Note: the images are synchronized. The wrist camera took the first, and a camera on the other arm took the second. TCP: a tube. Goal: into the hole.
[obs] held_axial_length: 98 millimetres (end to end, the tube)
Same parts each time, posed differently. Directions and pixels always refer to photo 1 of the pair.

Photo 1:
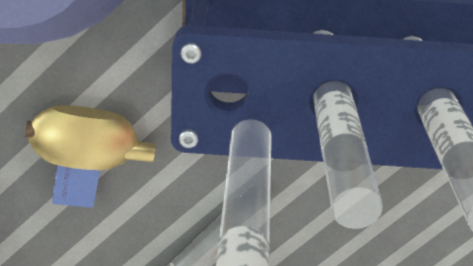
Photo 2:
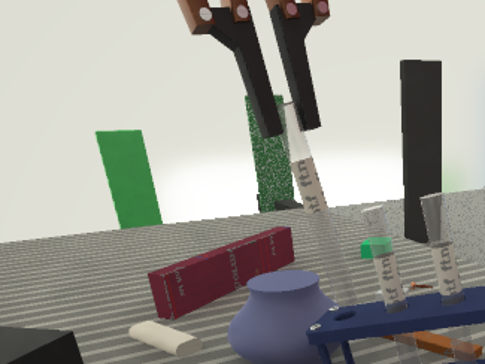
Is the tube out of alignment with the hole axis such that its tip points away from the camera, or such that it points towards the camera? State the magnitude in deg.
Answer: 1° towards
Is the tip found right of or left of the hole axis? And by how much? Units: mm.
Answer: 7.2 mm right
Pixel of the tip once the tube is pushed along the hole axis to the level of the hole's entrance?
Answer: (251, 118)

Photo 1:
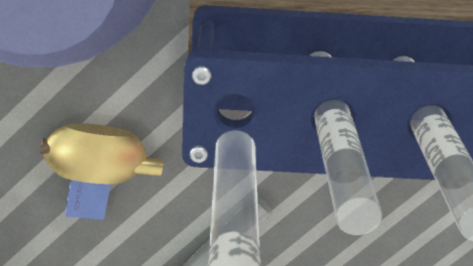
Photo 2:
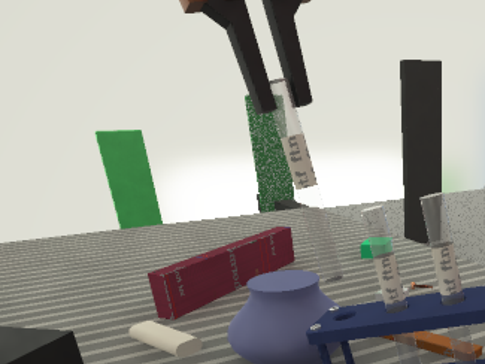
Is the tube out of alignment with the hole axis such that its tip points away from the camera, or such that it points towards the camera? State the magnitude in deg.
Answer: 0°
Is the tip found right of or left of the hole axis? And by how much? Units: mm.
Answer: 0.0 mm
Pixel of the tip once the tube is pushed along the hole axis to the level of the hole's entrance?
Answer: (235, 112)

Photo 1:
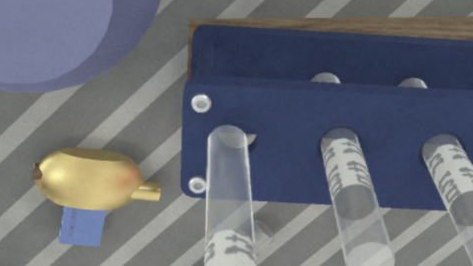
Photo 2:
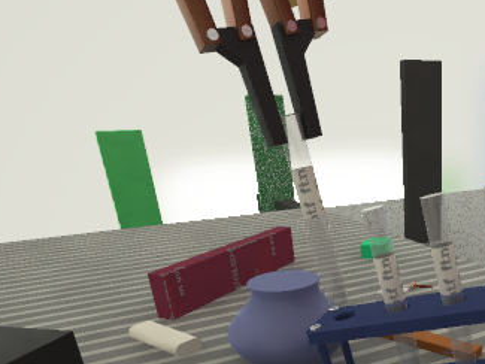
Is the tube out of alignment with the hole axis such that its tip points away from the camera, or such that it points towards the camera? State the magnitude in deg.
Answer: 1° towards
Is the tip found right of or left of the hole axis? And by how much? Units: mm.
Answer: 2.9 mm left
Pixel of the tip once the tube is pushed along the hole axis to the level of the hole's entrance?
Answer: (227, 130)
